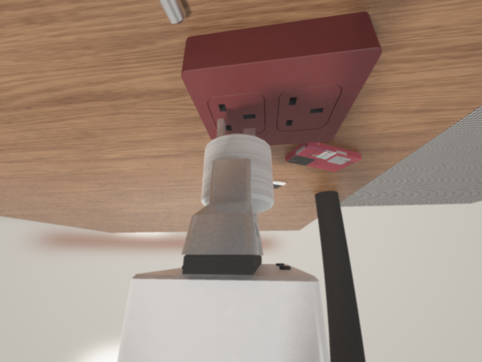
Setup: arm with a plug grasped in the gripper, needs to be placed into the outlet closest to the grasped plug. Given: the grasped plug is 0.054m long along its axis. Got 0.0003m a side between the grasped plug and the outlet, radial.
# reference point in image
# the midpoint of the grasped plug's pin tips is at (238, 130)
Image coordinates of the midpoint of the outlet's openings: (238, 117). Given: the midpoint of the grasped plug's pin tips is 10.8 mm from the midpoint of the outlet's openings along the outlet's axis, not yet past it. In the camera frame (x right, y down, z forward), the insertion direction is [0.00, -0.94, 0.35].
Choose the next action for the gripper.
It's lined up and straight, so slide it straight in.
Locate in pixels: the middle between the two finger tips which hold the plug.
(239, 182)
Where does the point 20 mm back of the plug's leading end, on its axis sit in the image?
(238, 156)
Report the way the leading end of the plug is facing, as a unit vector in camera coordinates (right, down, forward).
[0.00, -0.94, 0.35]
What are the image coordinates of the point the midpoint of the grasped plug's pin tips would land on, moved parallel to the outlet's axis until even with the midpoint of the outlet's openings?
(238, 117)
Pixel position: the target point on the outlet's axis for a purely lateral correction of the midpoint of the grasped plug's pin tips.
(238, 130)
